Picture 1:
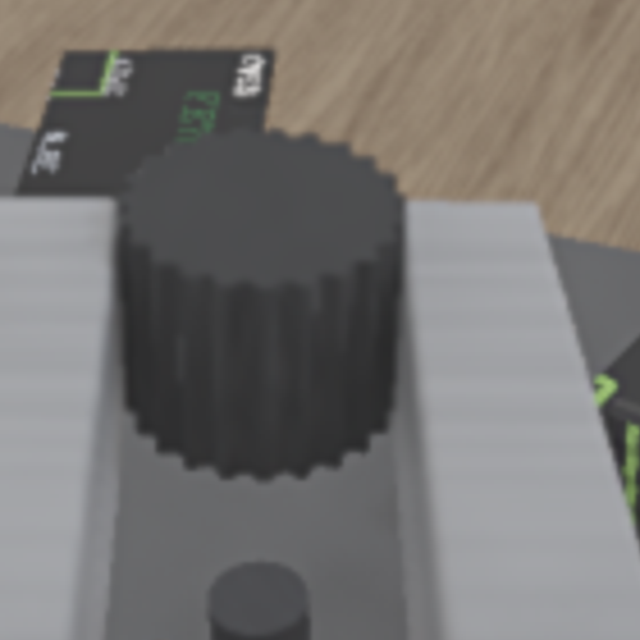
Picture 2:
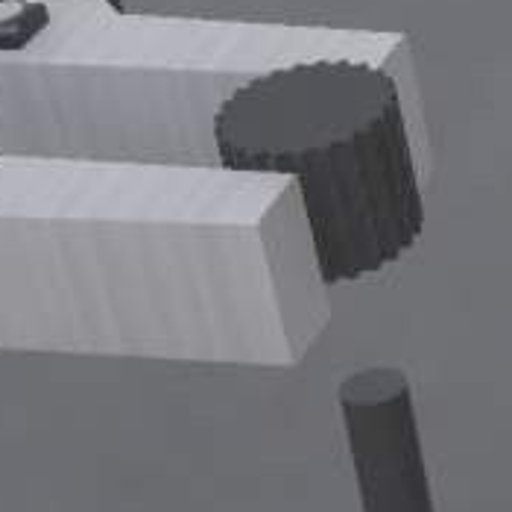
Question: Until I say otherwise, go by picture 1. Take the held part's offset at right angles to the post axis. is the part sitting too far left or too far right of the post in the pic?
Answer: too far right

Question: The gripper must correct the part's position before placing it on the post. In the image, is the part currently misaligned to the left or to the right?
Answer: To the right

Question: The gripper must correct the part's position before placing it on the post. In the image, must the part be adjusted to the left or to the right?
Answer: To the left

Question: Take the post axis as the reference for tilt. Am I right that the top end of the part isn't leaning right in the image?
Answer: No

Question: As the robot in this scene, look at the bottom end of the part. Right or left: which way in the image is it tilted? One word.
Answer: left

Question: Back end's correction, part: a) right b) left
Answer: b
